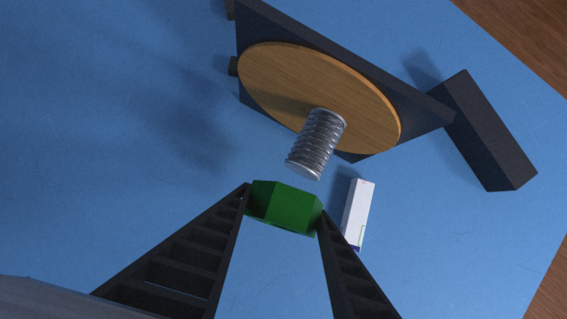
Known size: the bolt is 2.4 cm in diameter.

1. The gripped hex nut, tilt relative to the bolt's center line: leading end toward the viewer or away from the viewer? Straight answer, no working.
away

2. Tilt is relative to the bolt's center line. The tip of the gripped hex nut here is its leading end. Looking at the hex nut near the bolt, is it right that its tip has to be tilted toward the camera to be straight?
Yes

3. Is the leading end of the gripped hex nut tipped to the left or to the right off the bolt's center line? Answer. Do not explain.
left

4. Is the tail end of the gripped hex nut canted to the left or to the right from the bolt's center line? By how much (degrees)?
right, 10 deg

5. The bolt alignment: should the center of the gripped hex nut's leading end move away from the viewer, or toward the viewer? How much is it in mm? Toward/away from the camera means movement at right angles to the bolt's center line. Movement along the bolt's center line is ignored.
Unclear from this view: probably between 13.0 mm toward and 0.0 mm. A closer look or another angle would help.

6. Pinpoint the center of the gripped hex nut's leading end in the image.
(288, 192)

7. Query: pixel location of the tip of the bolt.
(300, 172)

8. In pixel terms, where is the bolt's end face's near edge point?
(302, 168)

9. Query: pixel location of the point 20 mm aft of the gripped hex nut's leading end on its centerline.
(278, 225)

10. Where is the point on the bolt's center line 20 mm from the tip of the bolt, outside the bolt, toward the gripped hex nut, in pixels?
(285, 202)

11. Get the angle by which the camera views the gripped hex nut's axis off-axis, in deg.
80 deg

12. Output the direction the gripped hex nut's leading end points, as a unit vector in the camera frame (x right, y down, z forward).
[0.30, -0.91, 0.28]

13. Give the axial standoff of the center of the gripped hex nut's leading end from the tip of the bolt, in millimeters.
13.2 mm

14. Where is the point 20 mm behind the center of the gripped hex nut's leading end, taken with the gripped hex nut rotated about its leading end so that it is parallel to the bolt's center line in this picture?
(272, 223)

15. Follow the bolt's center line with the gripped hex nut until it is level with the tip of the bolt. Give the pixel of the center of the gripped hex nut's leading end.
(299, 172)

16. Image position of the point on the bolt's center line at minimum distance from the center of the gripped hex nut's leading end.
(290, 192)
